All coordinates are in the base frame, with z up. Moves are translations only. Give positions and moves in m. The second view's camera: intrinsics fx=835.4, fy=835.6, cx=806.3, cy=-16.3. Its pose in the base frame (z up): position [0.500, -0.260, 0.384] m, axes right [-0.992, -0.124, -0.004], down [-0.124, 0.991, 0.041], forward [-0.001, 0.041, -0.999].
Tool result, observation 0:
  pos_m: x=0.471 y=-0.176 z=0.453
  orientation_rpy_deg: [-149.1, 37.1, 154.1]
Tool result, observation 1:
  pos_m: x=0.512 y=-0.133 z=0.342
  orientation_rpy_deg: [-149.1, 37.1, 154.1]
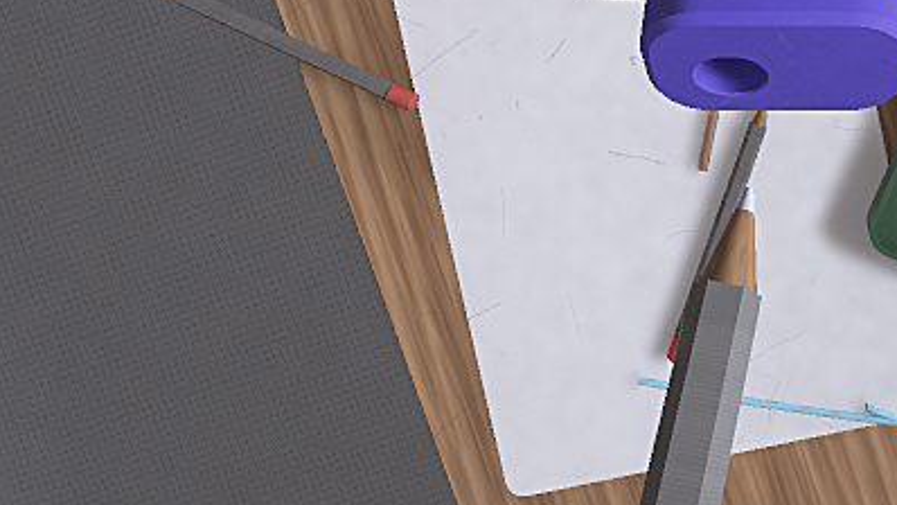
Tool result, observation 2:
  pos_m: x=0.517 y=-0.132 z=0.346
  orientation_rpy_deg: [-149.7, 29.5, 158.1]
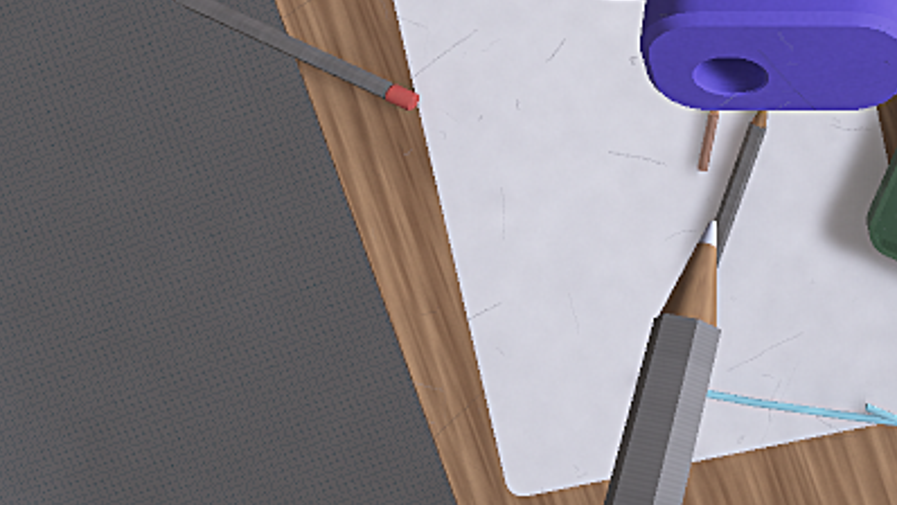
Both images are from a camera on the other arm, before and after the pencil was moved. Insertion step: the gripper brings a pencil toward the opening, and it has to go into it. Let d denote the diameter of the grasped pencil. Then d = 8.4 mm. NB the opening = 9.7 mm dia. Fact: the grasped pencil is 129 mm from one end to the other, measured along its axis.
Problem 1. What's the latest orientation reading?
[-149.7, 29.5, 158.1]

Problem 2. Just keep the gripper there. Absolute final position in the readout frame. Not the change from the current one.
x=0.517 y=-0.132 z=0.346

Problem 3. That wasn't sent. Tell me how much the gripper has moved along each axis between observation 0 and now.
x=0.046 y=0.044 z=-0.107

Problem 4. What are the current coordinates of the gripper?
x=0.517 y=-0.132 z=0.346
